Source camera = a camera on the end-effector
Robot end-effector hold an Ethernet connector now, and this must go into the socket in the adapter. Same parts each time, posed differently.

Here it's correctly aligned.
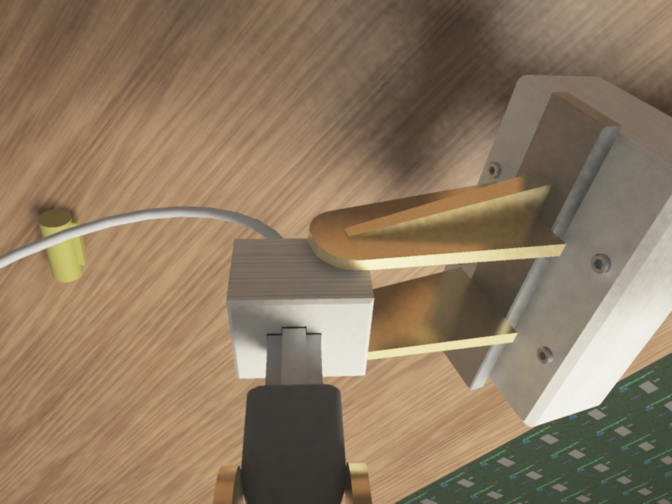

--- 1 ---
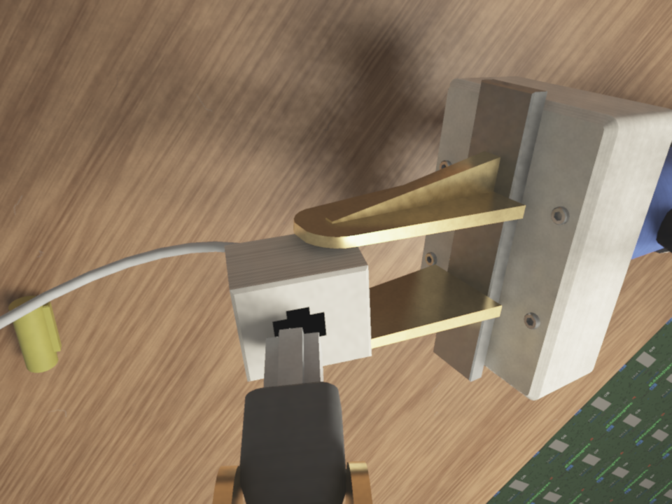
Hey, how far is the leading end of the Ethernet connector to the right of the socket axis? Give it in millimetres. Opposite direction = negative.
-2
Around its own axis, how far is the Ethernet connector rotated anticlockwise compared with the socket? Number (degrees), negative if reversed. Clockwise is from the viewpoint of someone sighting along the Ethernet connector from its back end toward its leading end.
4
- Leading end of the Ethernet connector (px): (294,343)
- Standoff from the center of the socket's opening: 4 mm

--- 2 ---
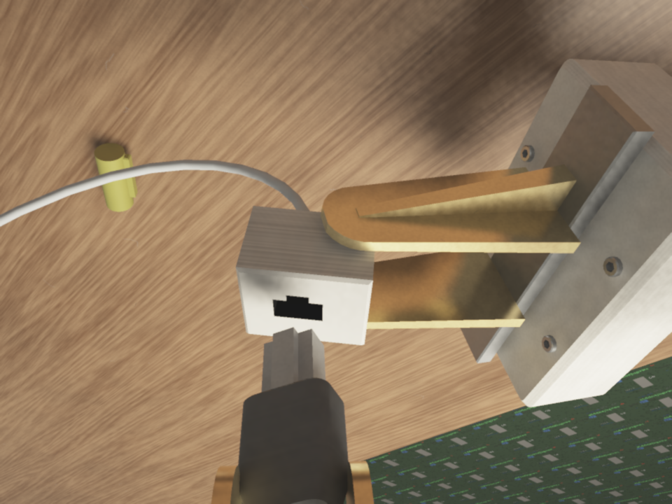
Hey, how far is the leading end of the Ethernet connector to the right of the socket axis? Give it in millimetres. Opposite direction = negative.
0
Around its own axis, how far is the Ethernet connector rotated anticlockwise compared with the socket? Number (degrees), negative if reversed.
25
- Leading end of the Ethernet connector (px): (294,343)
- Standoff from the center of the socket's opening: 11 mm

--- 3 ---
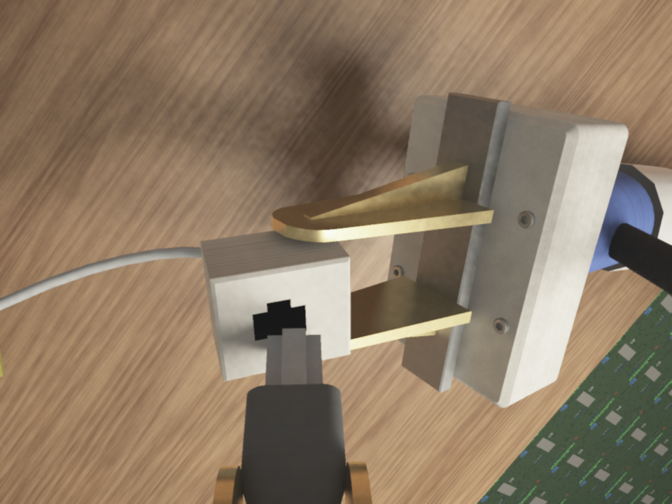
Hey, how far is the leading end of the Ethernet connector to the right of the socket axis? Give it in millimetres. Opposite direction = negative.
1
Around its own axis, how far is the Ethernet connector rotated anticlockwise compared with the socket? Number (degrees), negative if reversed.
0
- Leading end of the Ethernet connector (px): (294,343)
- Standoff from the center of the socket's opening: 3 mm

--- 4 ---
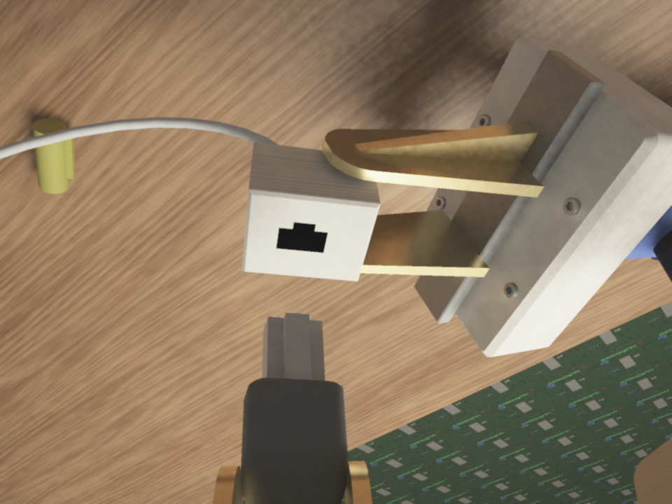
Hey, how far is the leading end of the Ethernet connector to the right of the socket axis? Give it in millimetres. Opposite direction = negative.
-2
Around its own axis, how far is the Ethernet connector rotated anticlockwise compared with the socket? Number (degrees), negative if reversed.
-4
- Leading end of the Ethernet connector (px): (292,325)
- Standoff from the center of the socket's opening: 25 mm

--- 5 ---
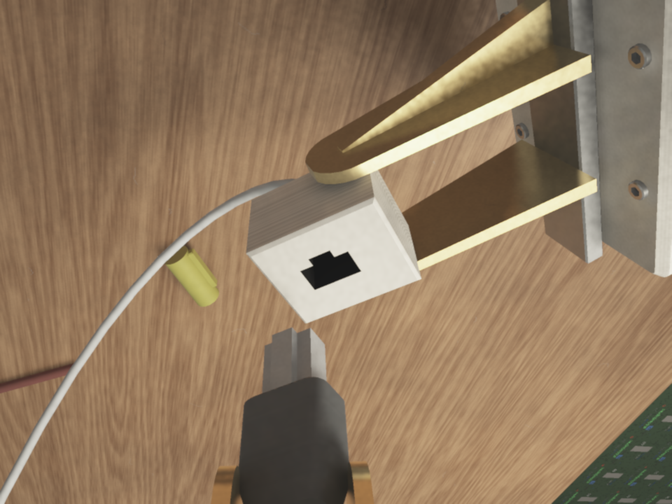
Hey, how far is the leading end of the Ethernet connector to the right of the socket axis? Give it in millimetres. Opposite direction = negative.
-9
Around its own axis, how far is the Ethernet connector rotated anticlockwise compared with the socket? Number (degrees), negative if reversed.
0
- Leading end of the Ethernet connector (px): (294,344)
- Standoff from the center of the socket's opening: 11 mm

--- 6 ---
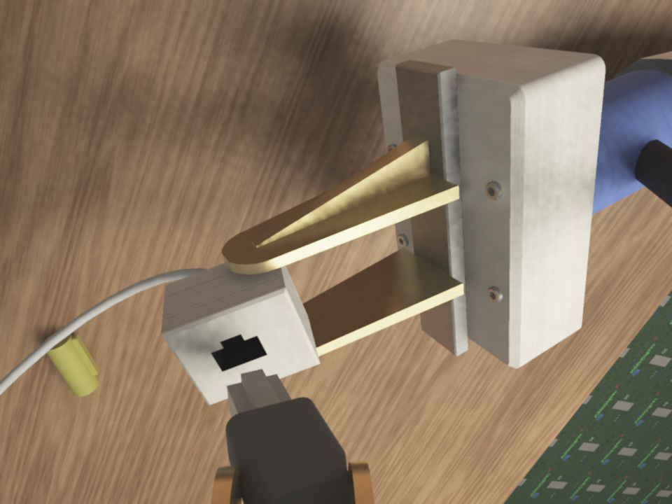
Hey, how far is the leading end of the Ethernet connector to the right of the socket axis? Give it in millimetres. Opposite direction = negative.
2
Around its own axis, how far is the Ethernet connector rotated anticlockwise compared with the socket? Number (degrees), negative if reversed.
-20
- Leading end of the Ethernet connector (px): (252,391)
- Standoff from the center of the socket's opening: 12 mm

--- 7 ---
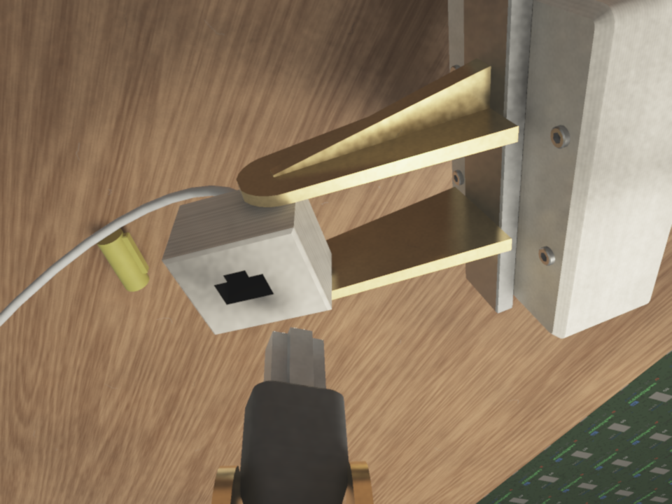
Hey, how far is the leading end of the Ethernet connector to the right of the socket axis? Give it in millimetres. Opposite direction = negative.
12
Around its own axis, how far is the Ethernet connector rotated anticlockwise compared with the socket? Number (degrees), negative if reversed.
-36
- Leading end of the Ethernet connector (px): (294,343)
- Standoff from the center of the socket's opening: 11 mm
